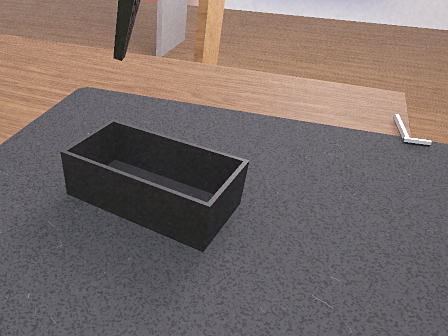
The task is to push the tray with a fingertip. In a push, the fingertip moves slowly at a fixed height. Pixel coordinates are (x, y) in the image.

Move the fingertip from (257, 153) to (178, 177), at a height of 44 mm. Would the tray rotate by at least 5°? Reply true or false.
true
